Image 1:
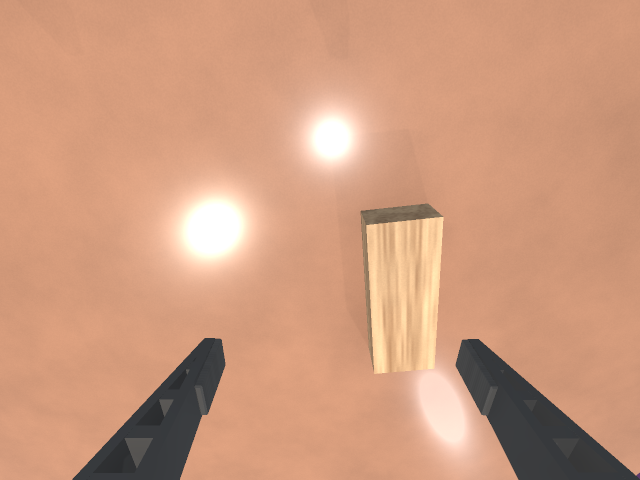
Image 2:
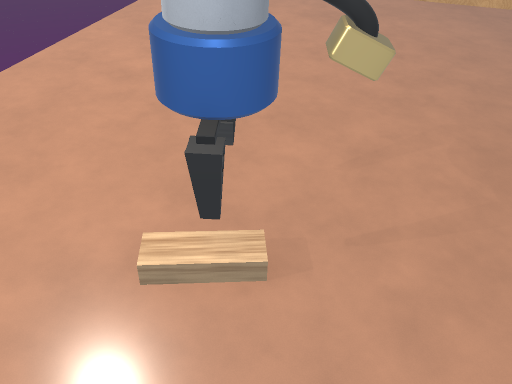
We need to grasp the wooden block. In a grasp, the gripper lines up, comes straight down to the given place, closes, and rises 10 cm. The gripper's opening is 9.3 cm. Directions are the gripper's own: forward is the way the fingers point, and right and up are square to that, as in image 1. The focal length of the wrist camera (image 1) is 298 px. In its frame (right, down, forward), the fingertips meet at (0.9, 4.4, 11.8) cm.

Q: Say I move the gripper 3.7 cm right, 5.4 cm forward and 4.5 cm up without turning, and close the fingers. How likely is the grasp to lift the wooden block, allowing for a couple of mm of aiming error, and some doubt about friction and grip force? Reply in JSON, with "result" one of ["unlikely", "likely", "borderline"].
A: {"result": "borderline"}

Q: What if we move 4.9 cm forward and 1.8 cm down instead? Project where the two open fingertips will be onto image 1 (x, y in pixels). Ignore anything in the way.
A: (252, 310) and (415, 311)

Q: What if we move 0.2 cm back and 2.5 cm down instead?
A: (230, 399) and (448, 399)

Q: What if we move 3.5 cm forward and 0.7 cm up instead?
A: (242, 287) and (430, 288)

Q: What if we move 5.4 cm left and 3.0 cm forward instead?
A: (130, 304) and (321, 305)

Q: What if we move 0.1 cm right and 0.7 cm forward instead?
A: (231, 339) and (453, 339)

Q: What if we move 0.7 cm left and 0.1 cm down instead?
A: (206, 354) and (439, 355)
